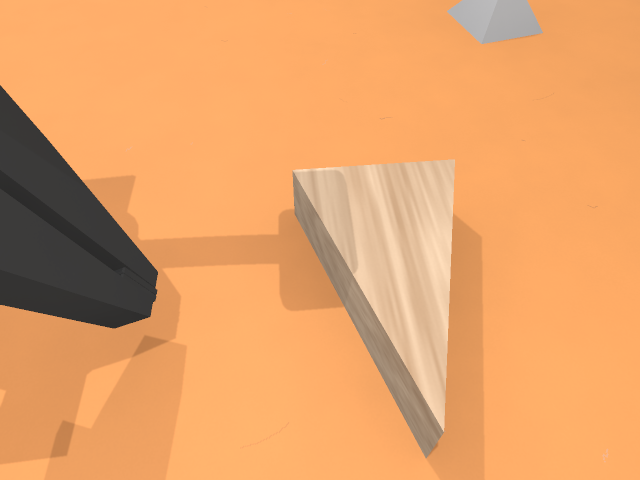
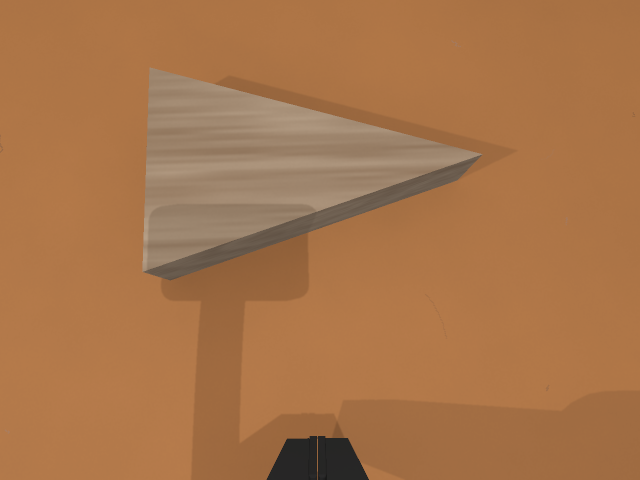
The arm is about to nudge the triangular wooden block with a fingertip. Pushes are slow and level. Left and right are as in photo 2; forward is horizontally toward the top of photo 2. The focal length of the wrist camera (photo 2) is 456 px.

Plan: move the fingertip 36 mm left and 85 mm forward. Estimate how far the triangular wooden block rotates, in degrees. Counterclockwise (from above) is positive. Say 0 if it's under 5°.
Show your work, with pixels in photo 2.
The push goes from (317, 456) to (207, 179).
In photo 2, it goes mostly up.
The center of mass is at (263, 175). Projected to the push's height, it's at (262, 171).
The push's line passes left of the center of mass.
Pushing up, left of the center of mass, turns it clockwise.
Answer: -32

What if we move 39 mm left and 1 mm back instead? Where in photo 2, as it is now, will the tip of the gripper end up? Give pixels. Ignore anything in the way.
(183, 459)
